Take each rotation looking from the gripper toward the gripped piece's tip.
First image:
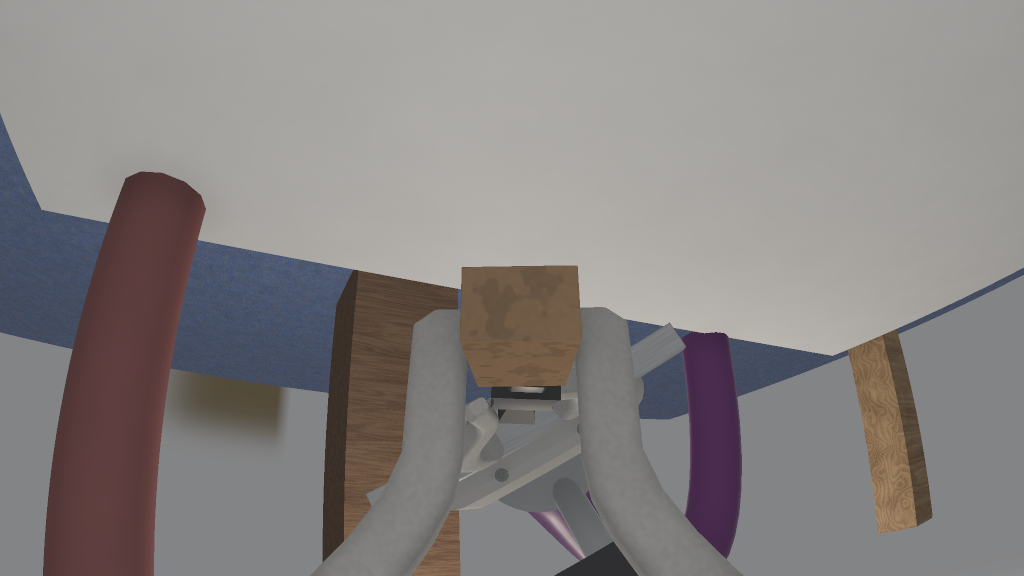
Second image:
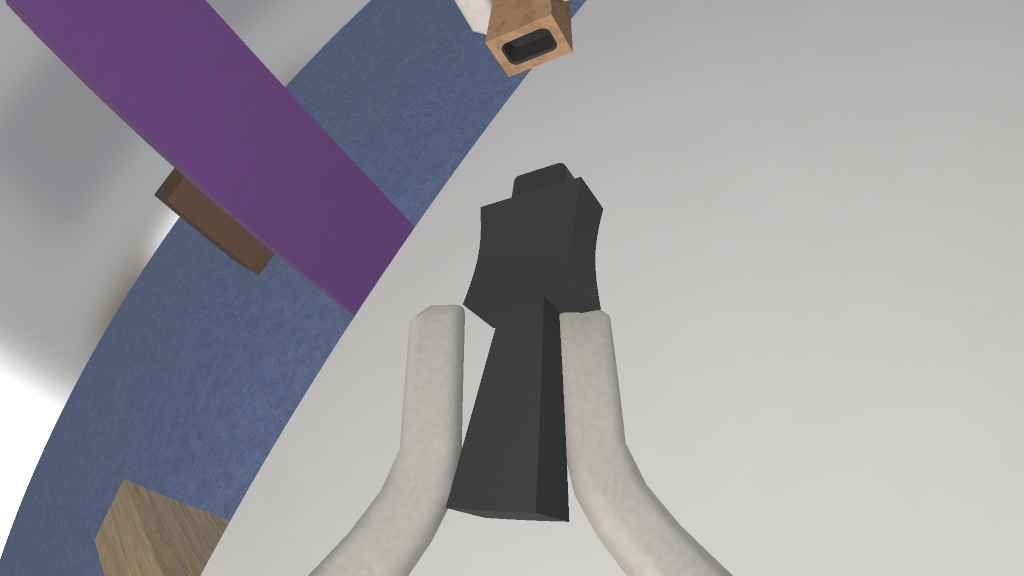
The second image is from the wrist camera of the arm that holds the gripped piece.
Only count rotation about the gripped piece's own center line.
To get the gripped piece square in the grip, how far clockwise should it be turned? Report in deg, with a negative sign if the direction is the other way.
31
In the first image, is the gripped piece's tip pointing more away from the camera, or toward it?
Toward
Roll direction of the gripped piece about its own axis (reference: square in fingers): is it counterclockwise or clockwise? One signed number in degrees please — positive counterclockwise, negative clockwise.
31
